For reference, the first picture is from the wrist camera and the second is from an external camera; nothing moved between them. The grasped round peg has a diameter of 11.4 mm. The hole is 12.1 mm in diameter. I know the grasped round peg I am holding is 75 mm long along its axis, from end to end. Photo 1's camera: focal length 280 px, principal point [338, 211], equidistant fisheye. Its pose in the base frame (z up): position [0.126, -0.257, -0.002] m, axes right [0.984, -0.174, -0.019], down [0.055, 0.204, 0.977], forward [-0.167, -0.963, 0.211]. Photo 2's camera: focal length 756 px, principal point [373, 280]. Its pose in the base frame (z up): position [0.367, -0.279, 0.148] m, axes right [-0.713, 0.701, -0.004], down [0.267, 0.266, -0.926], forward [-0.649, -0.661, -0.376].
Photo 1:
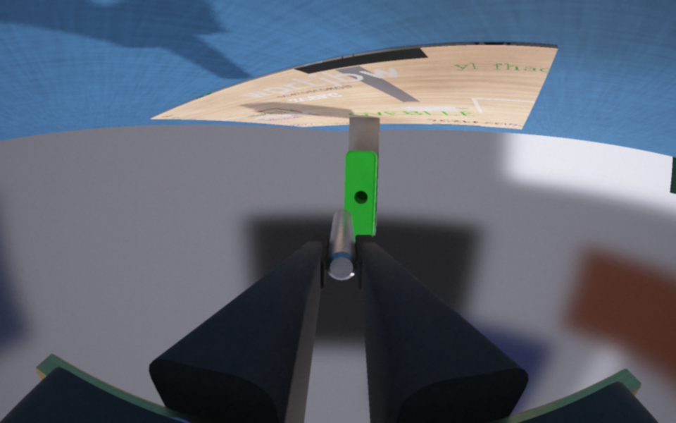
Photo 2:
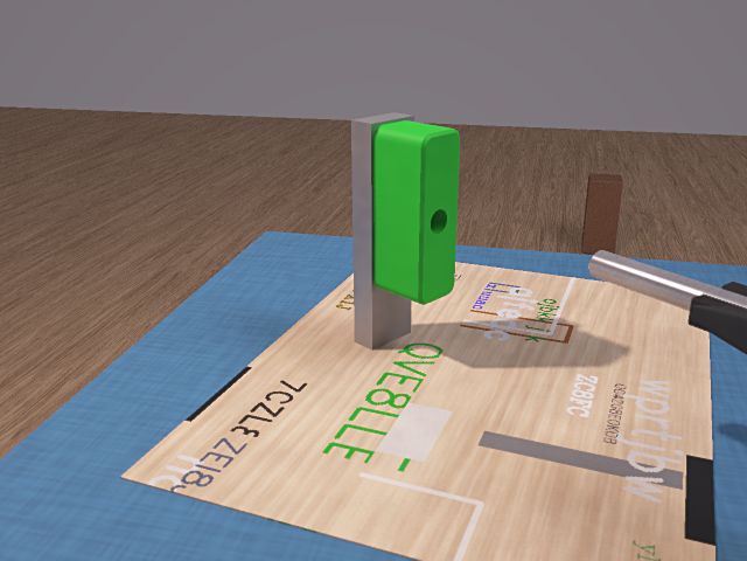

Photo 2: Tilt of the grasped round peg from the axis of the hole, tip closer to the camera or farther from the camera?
farther
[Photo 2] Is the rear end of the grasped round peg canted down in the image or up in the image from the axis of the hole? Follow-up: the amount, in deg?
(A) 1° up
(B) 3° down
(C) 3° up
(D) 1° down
B
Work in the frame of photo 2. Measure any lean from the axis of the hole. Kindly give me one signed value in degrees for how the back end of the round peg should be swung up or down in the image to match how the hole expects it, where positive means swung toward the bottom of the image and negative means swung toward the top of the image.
-3°
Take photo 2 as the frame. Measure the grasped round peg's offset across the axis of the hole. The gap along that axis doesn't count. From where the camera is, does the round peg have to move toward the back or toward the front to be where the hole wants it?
front
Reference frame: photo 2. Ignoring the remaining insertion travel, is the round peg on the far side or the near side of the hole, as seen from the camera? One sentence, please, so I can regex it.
It is on the far side.
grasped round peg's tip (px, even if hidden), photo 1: [342, 217]
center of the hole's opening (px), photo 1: [360, 197]
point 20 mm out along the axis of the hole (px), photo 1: [358, 201]
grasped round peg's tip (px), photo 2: [595, 262]
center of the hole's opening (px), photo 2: [438, 221]
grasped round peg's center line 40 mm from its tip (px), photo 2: [683, 292]
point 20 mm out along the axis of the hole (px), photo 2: [471, 231]
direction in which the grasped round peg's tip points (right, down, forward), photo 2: [-0.58, -0.29, 0.76]
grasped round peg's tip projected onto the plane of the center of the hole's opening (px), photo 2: [443, 220]
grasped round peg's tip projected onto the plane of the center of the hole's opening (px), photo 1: [357, 197]
